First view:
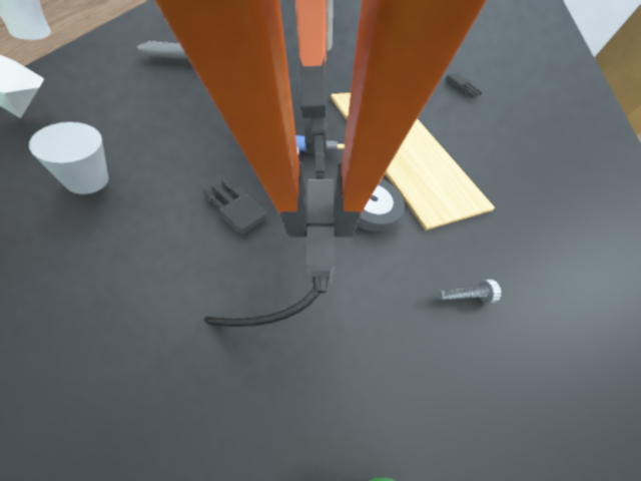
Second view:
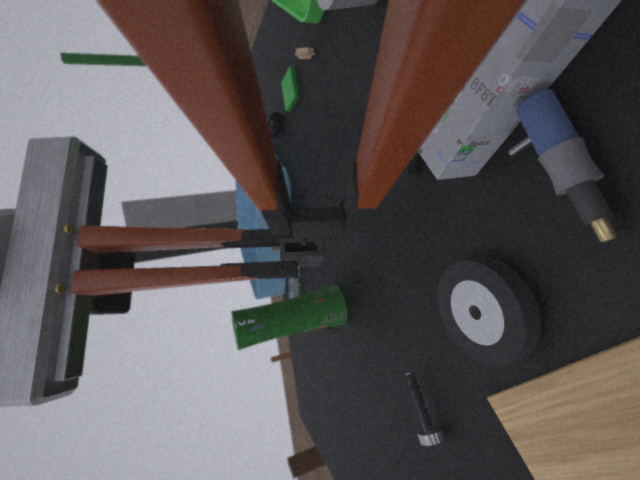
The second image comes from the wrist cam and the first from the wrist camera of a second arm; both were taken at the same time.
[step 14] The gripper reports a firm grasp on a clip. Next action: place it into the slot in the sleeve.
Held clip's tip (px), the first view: (320, 179)
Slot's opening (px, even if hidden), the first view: (320, 193)
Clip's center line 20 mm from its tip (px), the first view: (319, 143)
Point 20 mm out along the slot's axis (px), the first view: (320, 156)
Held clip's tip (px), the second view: (318, 241)
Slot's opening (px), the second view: (302, 246)
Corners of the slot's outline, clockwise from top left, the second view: (284, 242), (319, 241), (319, 251), (284, 252)
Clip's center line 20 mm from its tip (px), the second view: (317, 230)
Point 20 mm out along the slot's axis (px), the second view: (303, 238)
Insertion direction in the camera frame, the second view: [-0.08, 0.23, 0.97]
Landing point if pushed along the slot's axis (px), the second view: (316, 246)
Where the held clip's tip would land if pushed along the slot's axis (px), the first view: (320, 201)

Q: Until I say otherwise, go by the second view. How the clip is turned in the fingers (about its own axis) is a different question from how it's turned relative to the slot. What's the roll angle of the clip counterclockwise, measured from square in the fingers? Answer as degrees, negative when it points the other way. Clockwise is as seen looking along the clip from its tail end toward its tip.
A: 0.0

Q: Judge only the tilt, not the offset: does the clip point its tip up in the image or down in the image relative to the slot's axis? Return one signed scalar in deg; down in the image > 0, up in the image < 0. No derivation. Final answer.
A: 1.6
